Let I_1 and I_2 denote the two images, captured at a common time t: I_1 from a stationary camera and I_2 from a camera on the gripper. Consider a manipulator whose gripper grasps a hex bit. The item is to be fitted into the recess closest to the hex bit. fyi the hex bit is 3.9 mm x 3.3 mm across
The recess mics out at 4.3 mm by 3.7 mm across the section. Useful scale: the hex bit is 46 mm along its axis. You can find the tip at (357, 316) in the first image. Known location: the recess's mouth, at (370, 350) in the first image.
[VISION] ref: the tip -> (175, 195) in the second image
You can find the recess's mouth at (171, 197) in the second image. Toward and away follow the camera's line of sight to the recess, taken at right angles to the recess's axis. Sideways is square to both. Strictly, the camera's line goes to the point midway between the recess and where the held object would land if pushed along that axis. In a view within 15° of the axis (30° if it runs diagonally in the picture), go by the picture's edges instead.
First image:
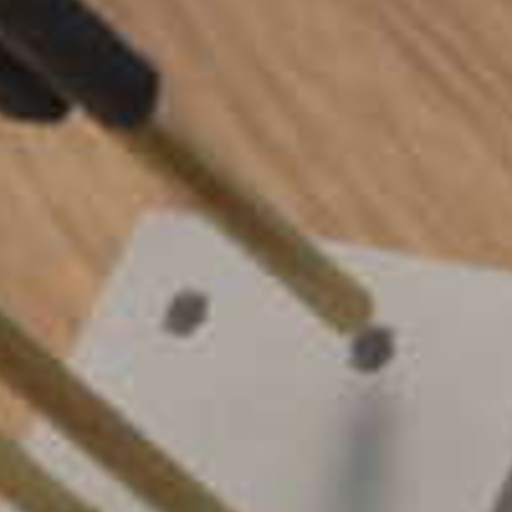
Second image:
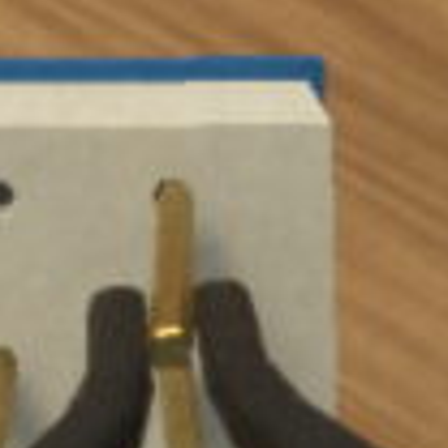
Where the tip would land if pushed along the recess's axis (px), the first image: (379, 337)
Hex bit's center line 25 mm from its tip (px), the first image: (160, 144)
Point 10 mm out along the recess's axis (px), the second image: (176, 223)

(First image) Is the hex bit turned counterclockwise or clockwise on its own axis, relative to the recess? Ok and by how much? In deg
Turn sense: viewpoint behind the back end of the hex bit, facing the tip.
Unclear from this view: somewhere between 2° clockwise and 28° counterclockwise. A closer look or another angle would help.
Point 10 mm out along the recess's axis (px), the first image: (299, 284)

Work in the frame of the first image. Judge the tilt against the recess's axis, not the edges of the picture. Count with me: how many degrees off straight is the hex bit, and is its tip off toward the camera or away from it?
3 degrees, toward the camera.

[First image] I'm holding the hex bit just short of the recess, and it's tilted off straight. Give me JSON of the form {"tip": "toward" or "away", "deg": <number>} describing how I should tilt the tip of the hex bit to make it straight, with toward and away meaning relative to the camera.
{"tip": "away", "deg": 3}

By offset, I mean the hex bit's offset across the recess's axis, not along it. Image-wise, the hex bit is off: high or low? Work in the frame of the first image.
High

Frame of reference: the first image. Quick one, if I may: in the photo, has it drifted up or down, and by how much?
Up, 1.2 mm
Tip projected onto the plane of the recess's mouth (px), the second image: (174, 187)
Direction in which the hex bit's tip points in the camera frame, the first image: [0.56, 0.57, 0.60]
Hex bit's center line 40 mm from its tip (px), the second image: (171, 324)
